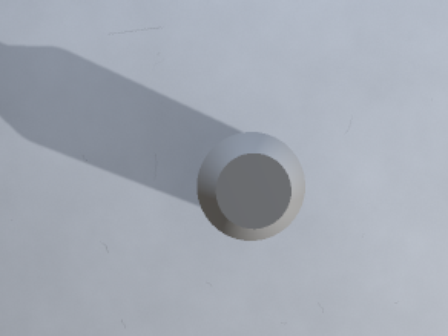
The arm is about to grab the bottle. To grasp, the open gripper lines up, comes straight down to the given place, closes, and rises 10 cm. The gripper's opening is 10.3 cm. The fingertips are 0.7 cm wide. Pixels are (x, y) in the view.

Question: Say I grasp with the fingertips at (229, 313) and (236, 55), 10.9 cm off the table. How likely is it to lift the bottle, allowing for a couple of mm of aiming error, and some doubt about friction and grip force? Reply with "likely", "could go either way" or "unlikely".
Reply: could go either way
